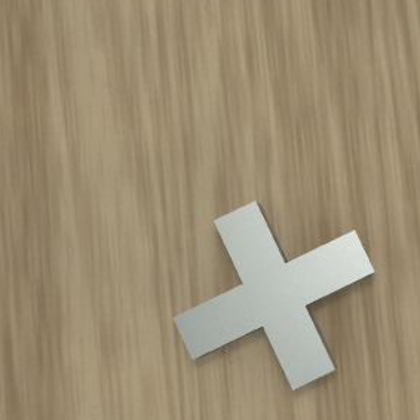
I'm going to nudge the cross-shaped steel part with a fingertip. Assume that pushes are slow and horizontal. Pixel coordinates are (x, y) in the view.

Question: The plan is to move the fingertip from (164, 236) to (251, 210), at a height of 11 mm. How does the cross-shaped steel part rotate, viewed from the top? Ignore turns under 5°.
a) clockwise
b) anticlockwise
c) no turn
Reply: a
